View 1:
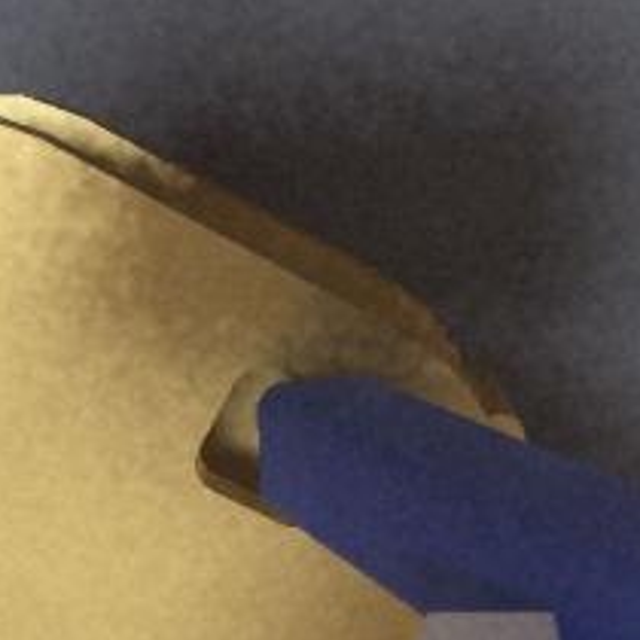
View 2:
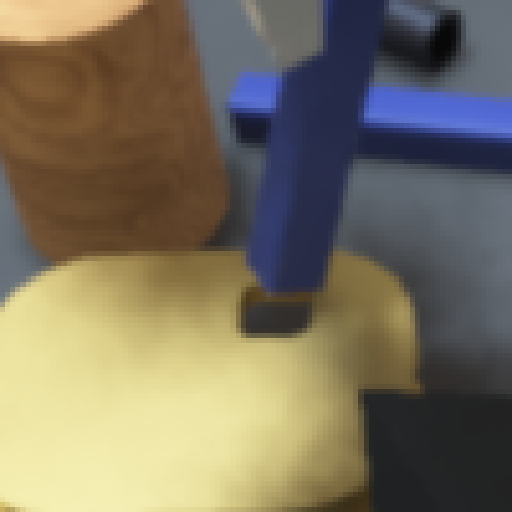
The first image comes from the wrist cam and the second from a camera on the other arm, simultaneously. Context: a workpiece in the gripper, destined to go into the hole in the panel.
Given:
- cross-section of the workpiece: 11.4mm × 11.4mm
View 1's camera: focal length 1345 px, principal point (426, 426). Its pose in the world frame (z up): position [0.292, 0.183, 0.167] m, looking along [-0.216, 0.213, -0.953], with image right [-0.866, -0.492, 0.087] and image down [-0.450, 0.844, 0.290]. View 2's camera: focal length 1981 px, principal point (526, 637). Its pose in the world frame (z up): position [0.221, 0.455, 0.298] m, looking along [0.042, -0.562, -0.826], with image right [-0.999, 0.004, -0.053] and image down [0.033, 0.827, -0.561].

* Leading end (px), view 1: (319, 441)
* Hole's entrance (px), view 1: (279, 449)
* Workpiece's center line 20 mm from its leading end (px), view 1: (425, 499)
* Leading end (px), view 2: (284, 275)
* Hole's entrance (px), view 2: (275, 309)
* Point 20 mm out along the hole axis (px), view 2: (255, 224)
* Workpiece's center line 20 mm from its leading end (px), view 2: (306, 172)
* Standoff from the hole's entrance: 4.6 mm
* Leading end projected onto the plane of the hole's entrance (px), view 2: (288, 294)
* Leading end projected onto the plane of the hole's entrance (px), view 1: (318, 426)
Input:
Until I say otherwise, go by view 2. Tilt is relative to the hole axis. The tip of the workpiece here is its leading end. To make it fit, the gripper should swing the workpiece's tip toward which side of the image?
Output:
Right
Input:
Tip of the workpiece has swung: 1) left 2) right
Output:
1
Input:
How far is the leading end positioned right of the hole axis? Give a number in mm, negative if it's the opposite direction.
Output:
+2.8
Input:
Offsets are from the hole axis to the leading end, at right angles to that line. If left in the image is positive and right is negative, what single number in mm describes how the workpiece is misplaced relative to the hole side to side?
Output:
-2.8 mm
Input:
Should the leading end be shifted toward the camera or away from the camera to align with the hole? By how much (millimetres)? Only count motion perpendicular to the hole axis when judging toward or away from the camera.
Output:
Toward, 3.0 mm
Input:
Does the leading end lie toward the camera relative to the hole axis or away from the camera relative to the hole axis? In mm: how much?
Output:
Away, 3.0 mm
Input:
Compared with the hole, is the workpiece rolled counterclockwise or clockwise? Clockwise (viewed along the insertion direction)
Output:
Counterclockwise
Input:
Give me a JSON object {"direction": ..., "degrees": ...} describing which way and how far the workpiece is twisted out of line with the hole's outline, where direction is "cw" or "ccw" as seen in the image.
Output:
{"direction": "ccw", "degrees": 30}
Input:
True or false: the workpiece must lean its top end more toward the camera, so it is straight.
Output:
True
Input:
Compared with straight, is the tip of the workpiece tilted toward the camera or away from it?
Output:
The tip is tilted 10° toward the camera.
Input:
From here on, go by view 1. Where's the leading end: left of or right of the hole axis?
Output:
Right
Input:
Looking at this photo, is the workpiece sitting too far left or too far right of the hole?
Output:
It's sitting too far right.
